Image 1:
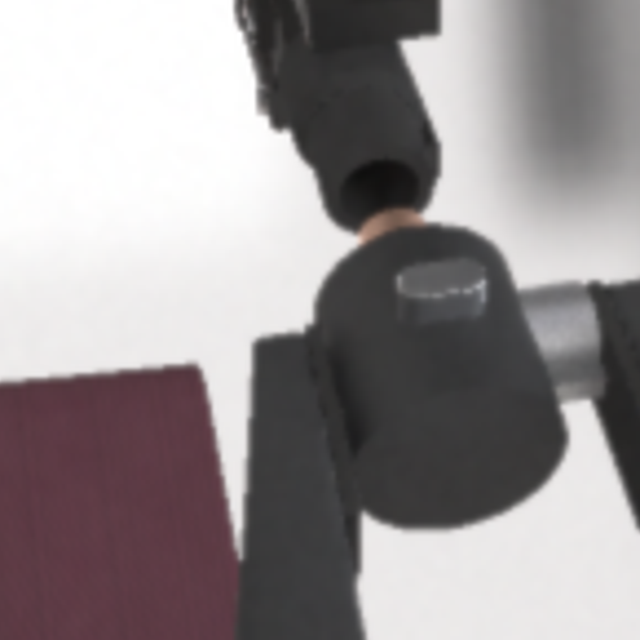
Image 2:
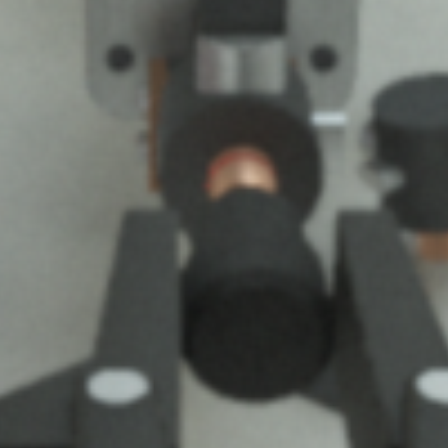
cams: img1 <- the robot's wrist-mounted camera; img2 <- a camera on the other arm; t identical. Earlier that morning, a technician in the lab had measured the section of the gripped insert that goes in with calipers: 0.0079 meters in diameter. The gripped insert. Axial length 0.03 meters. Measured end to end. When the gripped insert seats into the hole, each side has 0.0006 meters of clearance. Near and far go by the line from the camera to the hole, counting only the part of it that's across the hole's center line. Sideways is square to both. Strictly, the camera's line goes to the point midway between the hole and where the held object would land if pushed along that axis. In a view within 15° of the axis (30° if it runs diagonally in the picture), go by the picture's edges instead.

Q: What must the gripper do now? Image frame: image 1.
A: It's lined up and straight, so guide it straight in.
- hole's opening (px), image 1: [379, 191]
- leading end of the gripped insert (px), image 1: [393, 237]
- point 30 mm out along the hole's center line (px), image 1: [442, 402]
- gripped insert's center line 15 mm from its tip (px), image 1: [425, 341]
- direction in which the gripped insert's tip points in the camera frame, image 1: [0.00, -0.66, 0.75]
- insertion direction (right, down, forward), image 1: [0.00, -0.66, 0.75]
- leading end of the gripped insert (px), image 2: [244, 211]
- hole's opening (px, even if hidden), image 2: [248, 238]
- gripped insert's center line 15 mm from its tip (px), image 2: [239, 159]
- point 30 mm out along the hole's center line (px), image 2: [238, 136]
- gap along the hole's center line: 7.2 mm
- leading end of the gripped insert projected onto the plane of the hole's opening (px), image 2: [247, 238]
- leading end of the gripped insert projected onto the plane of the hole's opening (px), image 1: [379, 192]
